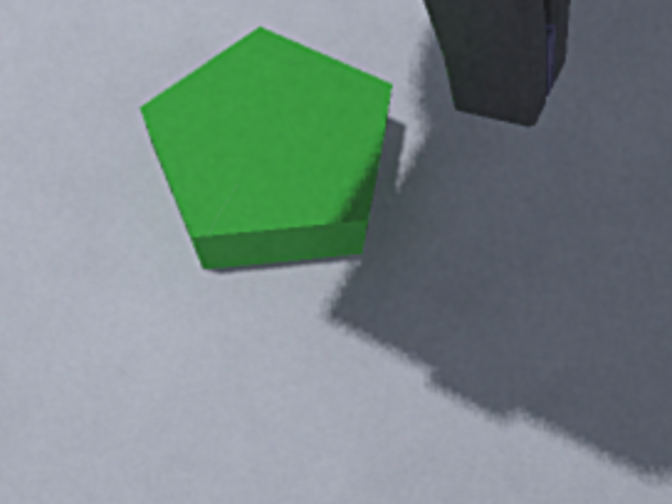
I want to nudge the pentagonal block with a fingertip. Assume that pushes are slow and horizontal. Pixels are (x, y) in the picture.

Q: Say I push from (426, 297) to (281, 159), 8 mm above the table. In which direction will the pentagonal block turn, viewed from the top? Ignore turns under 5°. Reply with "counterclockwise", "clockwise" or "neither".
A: neither
